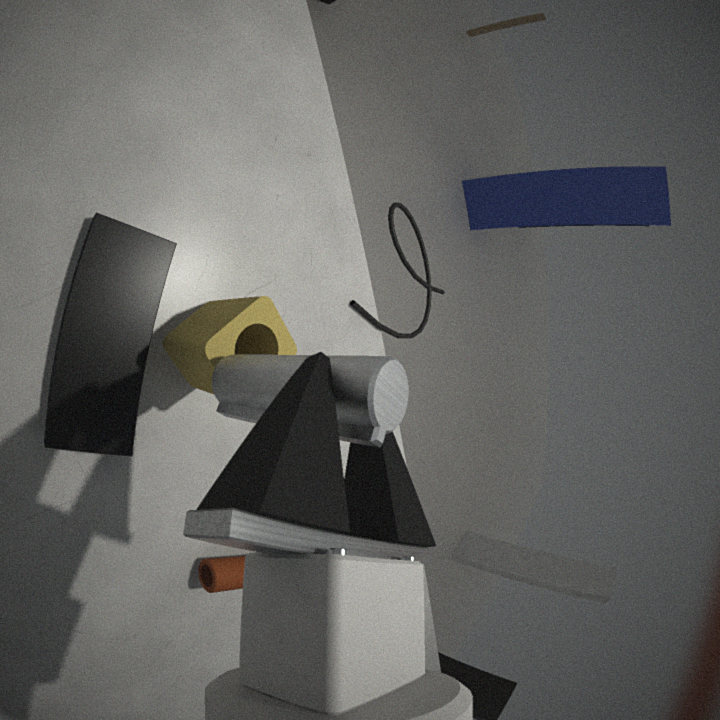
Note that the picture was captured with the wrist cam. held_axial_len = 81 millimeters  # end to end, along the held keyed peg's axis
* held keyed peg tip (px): [232, 381]
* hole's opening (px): [257, 350]
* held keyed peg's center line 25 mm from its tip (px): [268, 384]
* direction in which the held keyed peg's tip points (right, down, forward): [-0.82, -0.02, 0.57]
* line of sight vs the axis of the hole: 35°
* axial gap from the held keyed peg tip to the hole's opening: 6 mm
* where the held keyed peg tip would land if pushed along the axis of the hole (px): [225, 379]
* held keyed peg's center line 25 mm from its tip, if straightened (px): [264, 389]

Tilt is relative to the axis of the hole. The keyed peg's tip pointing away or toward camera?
toward

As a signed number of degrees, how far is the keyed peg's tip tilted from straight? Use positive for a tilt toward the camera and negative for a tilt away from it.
+4°

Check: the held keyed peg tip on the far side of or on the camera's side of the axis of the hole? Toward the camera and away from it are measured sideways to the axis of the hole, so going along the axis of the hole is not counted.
camera's side

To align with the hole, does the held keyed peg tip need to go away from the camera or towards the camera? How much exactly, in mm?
15 mm away

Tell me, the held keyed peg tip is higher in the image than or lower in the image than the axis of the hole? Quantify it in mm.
16 mm lower

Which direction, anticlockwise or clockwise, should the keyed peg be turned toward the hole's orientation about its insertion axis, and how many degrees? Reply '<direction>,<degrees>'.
clockwise,22

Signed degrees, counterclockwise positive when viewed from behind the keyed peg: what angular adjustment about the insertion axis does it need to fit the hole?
-22

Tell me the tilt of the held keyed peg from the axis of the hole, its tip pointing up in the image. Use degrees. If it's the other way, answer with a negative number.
-5
